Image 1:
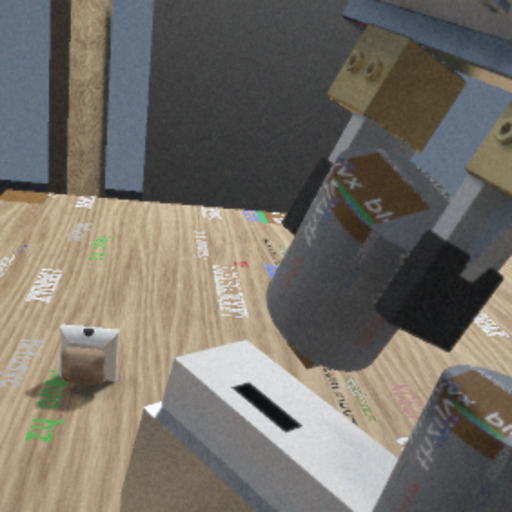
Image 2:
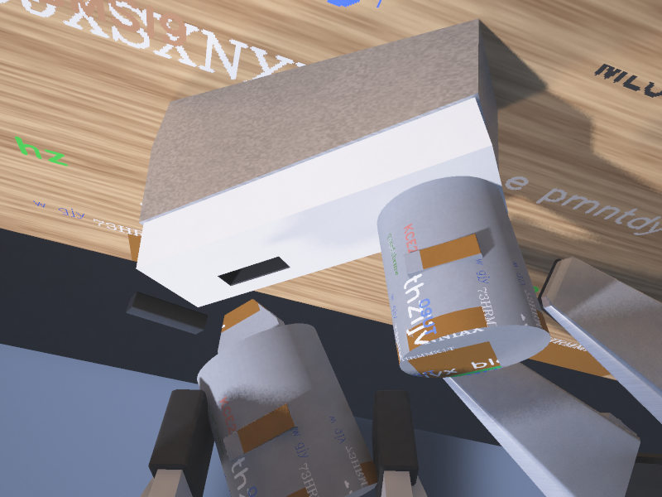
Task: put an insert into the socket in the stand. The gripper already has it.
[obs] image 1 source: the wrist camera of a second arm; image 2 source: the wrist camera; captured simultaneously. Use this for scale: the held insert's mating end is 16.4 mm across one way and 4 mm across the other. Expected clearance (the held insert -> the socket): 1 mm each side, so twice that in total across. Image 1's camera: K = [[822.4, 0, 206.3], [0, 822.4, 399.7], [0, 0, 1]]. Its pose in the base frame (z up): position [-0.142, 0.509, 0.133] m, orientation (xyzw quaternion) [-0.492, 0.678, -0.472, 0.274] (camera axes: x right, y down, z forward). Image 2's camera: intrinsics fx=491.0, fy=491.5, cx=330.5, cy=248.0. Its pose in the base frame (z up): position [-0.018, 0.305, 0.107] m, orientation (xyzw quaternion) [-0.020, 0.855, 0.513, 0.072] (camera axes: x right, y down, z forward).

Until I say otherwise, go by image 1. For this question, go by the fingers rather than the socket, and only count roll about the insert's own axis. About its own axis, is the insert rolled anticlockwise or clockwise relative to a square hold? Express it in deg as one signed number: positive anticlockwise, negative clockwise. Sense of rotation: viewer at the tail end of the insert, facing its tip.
+21
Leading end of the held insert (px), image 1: (299, 355)
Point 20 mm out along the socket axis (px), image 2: (253, 341)
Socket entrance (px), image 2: (253, 271)
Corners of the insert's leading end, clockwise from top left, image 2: (224, 315), (252, 298), (256, 301), (228, 317)
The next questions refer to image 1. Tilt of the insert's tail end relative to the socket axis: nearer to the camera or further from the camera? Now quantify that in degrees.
Nearer, 17 degrees
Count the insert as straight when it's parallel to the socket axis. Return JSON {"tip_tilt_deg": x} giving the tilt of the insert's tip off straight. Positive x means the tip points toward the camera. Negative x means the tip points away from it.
{"tip_tilt_deg": -17}
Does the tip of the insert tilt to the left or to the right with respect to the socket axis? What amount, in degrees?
Left, 8 degrees
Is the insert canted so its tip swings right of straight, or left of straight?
Left
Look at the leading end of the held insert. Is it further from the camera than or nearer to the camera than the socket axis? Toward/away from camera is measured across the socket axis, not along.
Further
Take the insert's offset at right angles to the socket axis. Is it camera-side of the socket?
No.
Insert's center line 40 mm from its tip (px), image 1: (379, 231)
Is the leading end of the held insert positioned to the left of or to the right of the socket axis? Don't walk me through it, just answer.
Right
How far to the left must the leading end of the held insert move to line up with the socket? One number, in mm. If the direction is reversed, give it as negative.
+3
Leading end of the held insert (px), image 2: (240, 308)
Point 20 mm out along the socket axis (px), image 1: (293, 335)
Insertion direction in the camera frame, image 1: [-0.26, 0.80, 0.55]
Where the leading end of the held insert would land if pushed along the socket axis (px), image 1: (282, 400)
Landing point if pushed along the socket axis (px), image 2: (241, 262)
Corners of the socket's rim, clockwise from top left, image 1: (232, 387), (249, 382), (302, 426), (285, 432)
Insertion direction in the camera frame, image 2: [-0.08, -0.83, 0.55]
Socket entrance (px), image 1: (266, 406)
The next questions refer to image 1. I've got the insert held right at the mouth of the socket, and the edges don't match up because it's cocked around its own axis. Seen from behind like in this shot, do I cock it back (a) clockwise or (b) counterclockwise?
b
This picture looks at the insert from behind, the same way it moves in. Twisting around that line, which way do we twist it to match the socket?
Counterclockwise.
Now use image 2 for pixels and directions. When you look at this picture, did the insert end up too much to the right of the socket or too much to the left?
left
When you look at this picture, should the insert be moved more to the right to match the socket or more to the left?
right
